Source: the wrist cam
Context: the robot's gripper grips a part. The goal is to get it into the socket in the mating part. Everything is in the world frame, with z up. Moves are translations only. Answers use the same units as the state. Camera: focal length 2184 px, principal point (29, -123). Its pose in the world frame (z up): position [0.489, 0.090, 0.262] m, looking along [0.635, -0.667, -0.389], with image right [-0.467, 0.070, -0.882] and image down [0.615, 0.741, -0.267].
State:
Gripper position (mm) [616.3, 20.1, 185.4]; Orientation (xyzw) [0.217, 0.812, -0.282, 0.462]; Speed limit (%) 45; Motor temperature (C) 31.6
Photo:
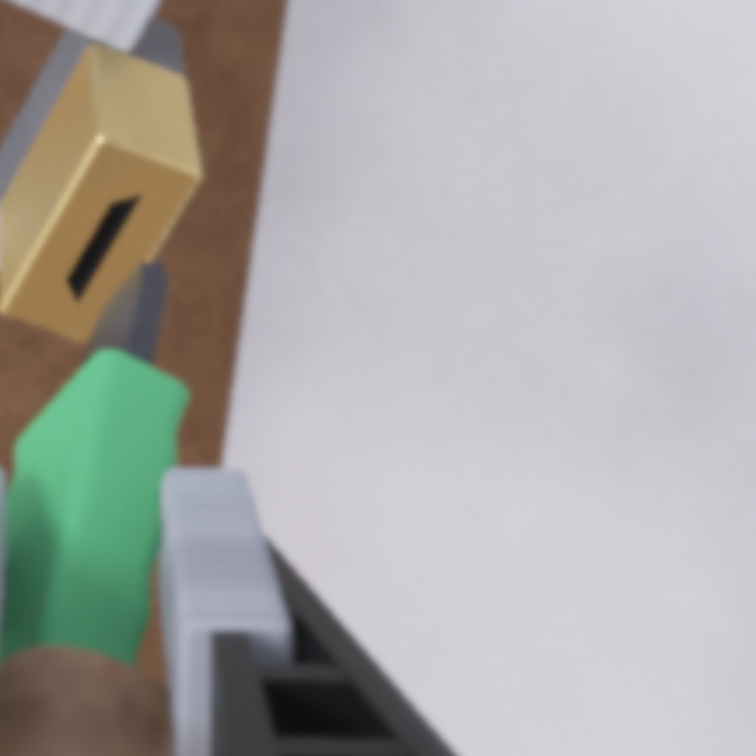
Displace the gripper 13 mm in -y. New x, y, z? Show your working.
Now at [616.3, 20.1, 185.4]
Move by [0.0, -13.0, 0.0]
x: 616.3 + 0.0 = 616.3
y: 20.1 - 13.0 = 7.1
z: 185.4 + 0.0 = 185.4
Answer: [616.3, 7.1, 185.4]
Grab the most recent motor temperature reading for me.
31.6 C
